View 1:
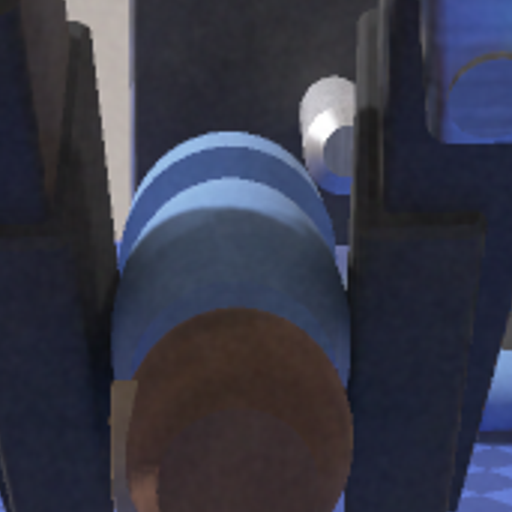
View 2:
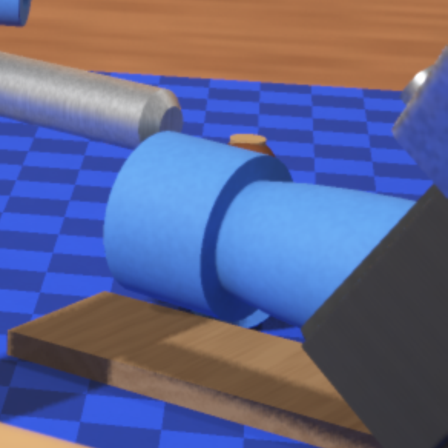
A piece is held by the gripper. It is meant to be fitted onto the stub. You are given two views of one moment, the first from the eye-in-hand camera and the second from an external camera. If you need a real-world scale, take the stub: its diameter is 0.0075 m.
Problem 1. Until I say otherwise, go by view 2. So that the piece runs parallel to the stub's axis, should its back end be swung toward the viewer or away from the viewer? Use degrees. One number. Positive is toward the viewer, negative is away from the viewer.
2
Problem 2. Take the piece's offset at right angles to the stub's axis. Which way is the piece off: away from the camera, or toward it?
toward
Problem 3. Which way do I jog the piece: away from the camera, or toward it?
away
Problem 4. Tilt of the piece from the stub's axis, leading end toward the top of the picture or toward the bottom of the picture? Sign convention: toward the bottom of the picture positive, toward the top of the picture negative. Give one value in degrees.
0
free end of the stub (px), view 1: (347, 151)
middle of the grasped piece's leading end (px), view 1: (226, 240)
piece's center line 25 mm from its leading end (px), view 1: (228, 291)
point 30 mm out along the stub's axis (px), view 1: (360, 186)
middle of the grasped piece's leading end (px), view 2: (151, 211)
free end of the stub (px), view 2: (171, 125)
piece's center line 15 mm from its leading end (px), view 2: (273, 245)
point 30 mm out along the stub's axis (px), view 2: (411, 182)
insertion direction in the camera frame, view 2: [-0.66, -0.19, 0.73]
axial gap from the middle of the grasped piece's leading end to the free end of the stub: 5.8 mm
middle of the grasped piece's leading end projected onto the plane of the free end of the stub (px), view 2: (108, 199)
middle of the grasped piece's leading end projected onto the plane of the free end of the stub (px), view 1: (228, 232)
